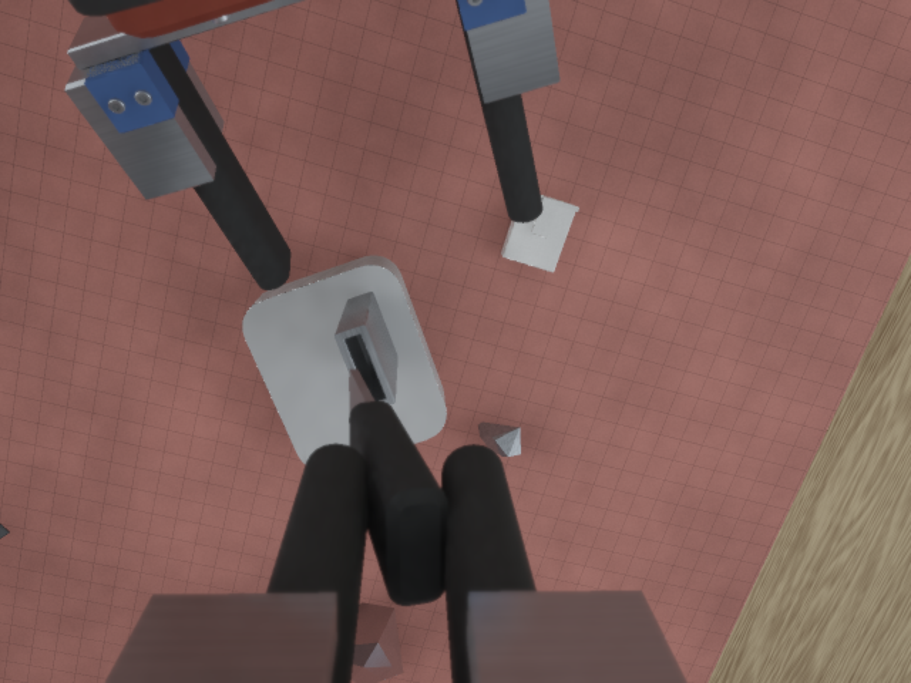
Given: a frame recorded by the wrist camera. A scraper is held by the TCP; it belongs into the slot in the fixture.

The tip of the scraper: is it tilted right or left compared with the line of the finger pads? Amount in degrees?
12° left
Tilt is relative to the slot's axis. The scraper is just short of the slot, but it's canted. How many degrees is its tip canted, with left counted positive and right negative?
+11°
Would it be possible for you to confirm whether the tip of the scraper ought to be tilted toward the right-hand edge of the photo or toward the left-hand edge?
It ought to be tilted toward the right-hand edge.
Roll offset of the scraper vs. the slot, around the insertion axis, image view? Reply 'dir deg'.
cw 20
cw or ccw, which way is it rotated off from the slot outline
cw
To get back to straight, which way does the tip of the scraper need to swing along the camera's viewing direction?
Toward the camera
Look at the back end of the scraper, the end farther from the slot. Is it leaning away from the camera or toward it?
Toward it
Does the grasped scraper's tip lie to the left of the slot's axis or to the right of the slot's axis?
left
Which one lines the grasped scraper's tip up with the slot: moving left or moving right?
right
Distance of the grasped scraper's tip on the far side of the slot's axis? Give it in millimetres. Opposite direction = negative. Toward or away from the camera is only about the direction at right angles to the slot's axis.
-0.7
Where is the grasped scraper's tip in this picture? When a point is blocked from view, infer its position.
(351, 396)
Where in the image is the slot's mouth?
(365, 369)
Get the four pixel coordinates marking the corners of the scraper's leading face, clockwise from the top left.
(348, 381), (352, 380), (353, 411), (349, 411)
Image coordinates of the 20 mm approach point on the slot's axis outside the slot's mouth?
(361, 391)
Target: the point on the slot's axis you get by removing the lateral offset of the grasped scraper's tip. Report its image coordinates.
(359, 400)
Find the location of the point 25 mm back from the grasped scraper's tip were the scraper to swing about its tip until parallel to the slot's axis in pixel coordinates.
(343, 430)
